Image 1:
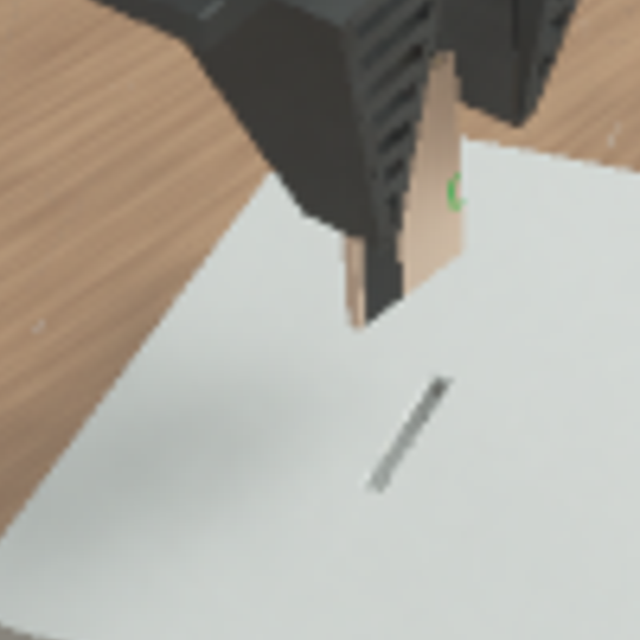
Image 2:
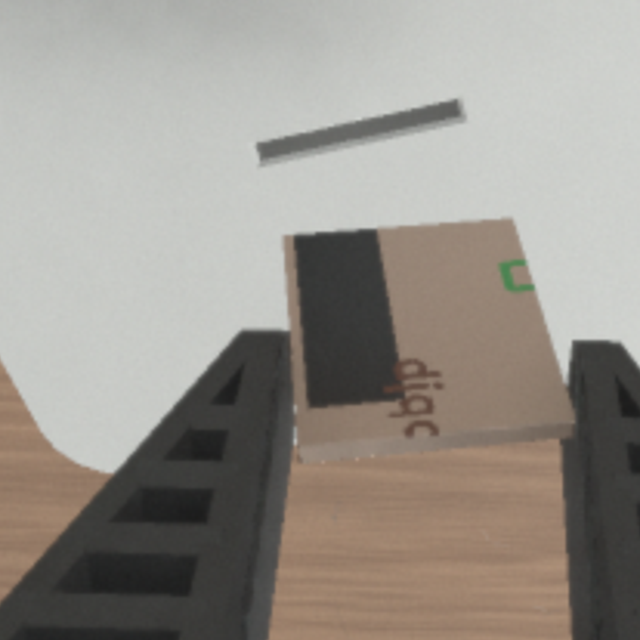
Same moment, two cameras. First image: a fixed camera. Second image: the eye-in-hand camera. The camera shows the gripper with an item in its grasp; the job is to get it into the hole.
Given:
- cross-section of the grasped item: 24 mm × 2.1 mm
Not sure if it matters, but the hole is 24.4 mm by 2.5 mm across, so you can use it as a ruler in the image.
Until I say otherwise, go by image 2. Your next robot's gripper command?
Tilt the item's rear end 5 degrees to the left and 4 degrees away from the viewer, pivoting on its leading end. Twist it 13 degrees anticlockwise, as seen from its rear end. Move the item 4 mm to the left and 2 mm away from the viewer. Then slide it straight in.
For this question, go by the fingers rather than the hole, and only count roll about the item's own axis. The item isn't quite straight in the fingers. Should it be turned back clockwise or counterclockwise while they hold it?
It should be turned back clockwise, 2 degrees.
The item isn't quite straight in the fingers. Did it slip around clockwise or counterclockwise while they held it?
It slipped around counterclockwise, 2 degrees.
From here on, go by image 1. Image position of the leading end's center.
[407, 289]
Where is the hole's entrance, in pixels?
[406, 432]
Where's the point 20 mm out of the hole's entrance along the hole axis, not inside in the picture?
[399, 319]
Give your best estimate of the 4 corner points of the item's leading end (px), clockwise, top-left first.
[348, 327], [453, 248], [465, 252], [360, 332]
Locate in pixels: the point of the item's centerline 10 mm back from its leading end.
[403, 227]
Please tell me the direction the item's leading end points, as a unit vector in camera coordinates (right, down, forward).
[-0.01, 0.91, 0.41]
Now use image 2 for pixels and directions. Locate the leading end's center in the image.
[398, 233]
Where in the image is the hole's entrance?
[357, 132]
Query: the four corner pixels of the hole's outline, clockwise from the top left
[253, 146], [457, 101], [462, 119], [260, 163]
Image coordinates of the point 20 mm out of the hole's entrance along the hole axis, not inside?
[357, 239]
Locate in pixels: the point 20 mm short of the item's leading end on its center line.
[422, 354]
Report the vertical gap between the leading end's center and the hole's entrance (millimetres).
21
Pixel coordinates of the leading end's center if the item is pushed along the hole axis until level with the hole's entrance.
[394, 119]
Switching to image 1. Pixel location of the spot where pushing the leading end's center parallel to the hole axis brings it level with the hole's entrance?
[415, 410]
